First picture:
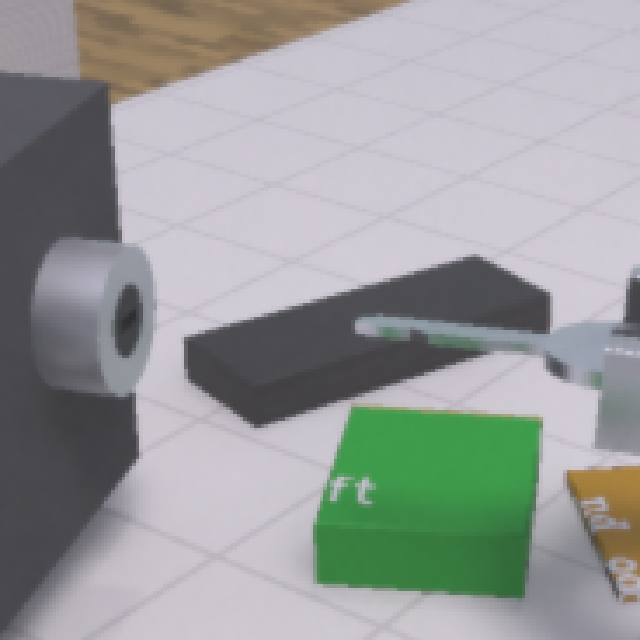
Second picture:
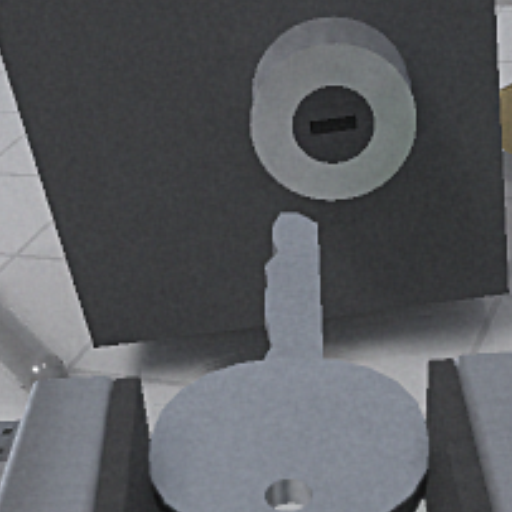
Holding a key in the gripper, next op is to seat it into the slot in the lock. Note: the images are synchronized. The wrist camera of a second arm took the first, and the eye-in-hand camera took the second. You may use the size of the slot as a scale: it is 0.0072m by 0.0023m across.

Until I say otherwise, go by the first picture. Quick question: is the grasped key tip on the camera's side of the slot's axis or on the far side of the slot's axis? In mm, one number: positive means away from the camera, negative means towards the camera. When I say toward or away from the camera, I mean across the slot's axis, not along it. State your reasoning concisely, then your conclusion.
The first picture: leading end at (357, 325), slot at (128, 321)
The second picture: leading end at (289, 219), slot at (333, 125)
Let g be the gap along the axis, d the offset away from the first picture's camera, and s the offset downward in the first picture
s ≈ -3.8 mm
In the first picture it looks 35.7 mm out along the axis: 0.93 g + 0.36 d = 35.7
In the second picture it looks -6.1 mm across the axis (right is positive): 0.92 d - 0.39 s = -6.1
Solving: g = 41.6 mm, d = -8.2 mm
Answer: -8.2
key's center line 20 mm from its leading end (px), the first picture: (479, 339)
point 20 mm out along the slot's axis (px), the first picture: (241, 334)
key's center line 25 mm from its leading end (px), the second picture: (289, 336)
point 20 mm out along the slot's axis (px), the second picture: (337, 184)
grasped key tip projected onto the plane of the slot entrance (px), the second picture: (289, 87)
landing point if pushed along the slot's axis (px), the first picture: (111, 296)
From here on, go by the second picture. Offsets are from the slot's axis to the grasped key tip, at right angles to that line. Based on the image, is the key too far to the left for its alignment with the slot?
Yes
